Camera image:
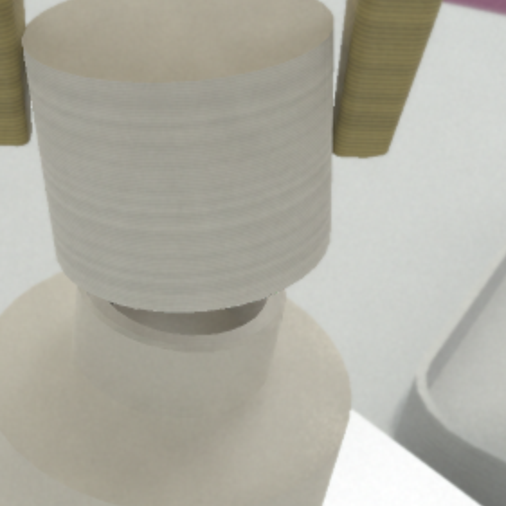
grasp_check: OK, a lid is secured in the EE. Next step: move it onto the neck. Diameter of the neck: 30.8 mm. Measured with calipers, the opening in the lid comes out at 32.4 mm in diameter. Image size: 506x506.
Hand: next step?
Swing the lid's back end 11° right and 3° towards the camera, pivoting on its bottom. Shift the lid 10.6 mm away from the camera. Then push it straight on.
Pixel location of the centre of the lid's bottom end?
(193, 234)
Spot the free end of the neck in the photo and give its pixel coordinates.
(183, 278)
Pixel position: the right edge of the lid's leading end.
(330, 232)
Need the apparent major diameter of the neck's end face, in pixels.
202 px
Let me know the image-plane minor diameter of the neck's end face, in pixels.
121 px
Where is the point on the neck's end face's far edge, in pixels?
(192, 223)
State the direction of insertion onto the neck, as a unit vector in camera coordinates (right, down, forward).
[-0.15, 0.80, 0.58]
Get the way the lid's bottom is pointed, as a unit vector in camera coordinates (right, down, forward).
[0.04, 0.85, 0.53]
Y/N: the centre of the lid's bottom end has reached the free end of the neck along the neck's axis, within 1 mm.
no
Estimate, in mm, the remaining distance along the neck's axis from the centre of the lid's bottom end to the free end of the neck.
15.3 mm
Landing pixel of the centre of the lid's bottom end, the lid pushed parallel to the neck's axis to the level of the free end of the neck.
(179, 325)
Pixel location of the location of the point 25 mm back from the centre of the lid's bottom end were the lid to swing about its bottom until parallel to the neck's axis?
(220, 54)
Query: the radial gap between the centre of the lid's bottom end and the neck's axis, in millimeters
10.6 mm
